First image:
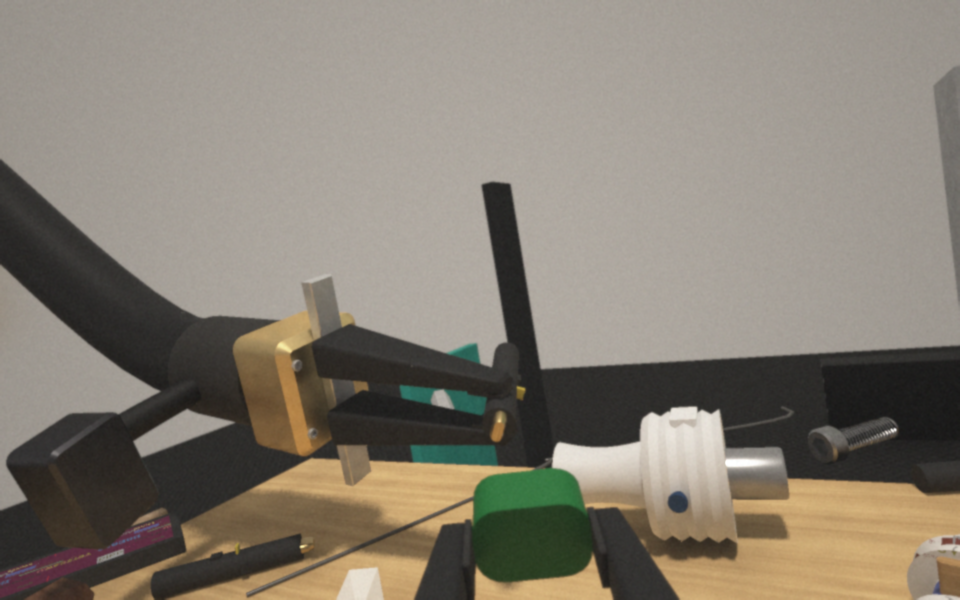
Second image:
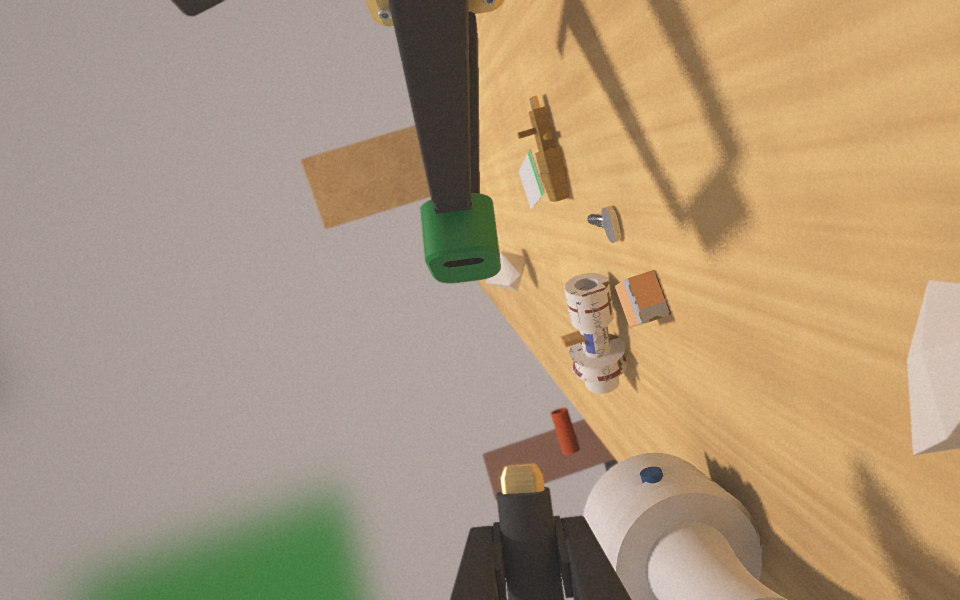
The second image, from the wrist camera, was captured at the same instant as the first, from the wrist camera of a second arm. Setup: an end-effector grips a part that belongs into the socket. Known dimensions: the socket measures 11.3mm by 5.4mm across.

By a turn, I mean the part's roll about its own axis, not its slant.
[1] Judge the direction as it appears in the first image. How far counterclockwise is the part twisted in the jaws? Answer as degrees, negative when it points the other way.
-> -20.3
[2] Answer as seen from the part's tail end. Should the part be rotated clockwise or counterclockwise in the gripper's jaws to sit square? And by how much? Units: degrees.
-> 20.3° clockwise
